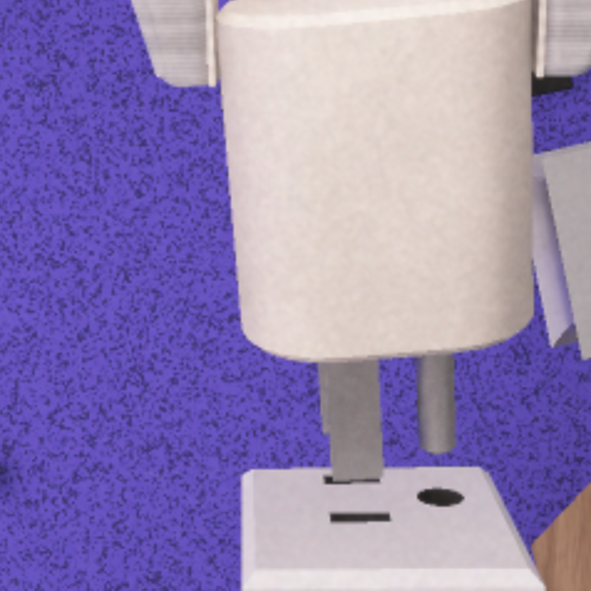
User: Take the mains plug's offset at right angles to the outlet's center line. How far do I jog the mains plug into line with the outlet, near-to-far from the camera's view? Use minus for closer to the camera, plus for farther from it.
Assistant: +2 mm
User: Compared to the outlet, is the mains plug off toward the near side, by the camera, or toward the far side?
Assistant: Toward the near side, 2 mm.
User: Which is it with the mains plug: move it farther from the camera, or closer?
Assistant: Move it farther from the camera, 2 mm.
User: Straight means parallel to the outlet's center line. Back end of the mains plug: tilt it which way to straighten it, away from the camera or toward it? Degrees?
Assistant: Away from the camera, 8°
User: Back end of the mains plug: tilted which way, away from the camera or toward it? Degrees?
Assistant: Toward the camera, 8°
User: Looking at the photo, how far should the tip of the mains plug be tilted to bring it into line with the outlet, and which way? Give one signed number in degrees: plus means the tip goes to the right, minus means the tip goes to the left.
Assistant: -3°
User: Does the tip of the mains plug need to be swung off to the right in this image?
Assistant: No.
